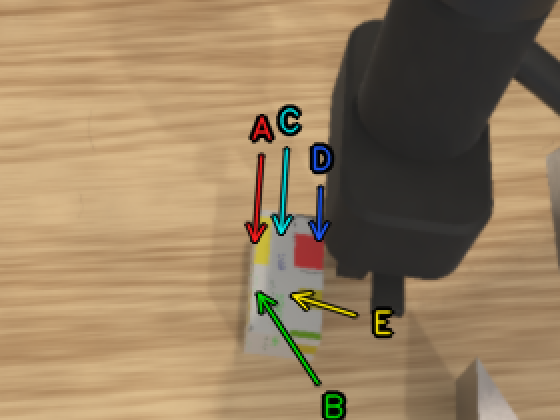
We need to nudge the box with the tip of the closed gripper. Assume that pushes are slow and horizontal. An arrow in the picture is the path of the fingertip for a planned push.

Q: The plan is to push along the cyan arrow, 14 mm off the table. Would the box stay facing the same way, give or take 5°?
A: Yes.
